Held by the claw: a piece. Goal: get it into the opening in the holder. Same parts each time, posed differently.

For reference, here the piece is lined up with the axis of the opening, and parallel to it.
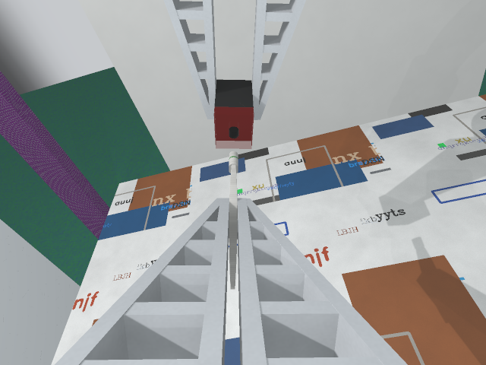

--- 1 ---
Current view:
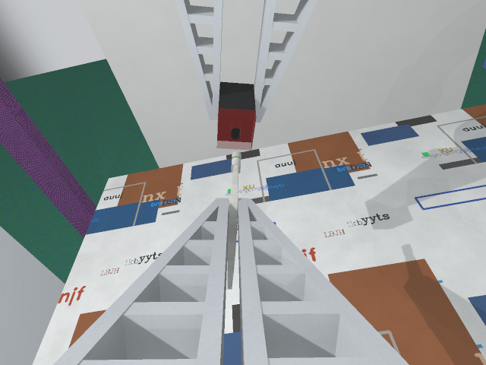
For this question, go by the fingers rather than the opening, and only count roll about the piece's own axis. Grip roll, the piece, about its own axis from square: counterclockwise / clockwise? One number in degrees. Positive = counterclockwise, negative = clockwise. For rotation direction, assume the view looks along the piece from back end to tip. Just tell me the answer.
0

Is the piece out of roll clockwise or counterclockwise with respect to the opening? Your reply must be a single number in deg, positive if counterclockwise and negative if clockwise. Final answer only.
3

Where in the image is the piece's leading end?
(236, 156)

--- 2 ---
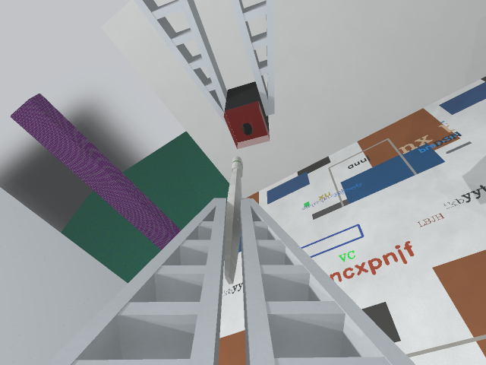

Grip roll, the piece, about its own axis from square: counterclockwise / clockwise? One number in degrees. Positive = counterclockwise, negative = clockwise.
18

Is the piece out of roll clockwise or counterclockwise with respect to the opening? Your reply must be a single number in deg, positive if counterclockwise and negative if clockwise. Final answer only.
-2

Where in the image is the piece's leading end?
(238, 161)

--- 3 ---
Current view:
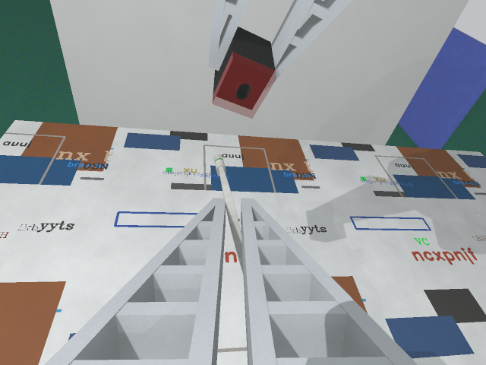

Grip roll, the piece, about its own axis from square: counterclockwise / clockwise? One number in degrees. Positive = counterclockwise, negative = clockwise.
5

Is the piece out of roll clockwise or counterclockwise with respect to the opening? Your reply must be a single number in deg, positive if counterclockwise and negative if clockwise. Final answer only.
28

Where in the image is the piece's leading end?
(218, 159)

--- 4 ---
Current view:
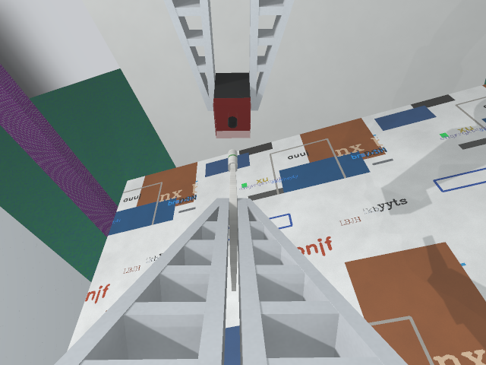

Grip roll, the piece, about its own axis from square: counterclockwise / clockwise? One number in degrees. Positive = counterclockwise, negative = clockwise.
0

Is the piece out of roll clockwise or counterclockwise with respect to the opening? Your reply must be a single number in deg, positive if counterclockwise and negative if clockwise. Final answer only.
-2

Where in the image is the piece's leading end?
(232, 154)

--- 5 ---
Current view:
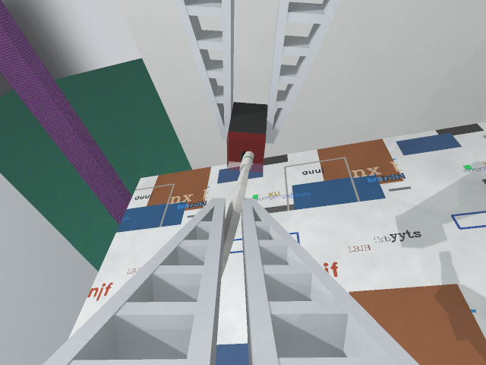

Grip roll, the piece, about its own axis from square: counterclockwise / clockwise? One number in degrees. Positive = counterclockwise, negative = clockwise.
-22

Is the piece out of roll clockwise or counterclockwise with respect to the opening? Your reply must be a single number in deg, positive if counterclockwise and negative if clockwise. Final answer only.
-22

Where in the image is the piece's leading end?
(248, 155)

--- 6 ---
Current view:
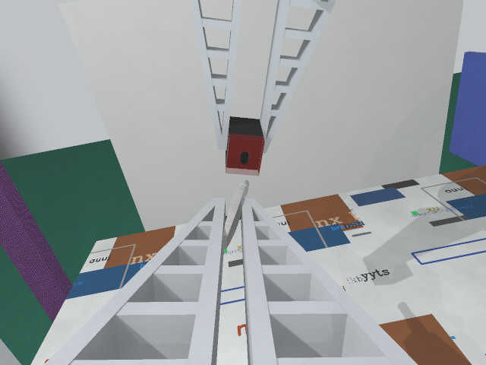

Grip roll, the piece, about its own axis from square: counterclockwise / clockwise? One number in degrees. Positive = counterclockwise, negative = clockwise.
-5

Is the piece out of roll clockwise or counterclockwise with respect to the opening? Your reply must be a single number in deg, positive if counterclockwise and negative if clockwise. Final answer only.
1

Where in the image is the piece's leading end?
(244, 185)

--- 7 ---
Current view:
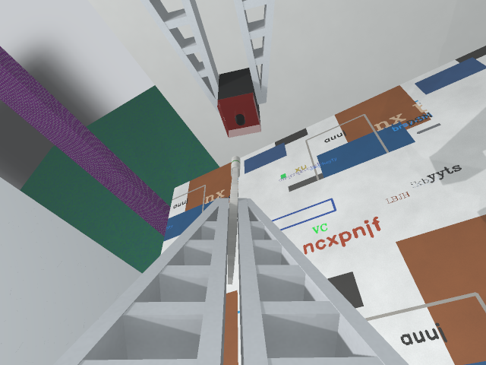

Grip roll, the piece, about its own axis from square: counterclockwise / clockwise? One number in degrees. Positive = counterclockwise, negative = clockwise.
0

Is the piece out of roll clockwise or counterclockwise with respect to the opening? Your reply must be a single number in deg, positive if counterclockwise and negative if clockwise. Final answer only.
-15

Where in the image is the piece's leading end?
(236, 161)
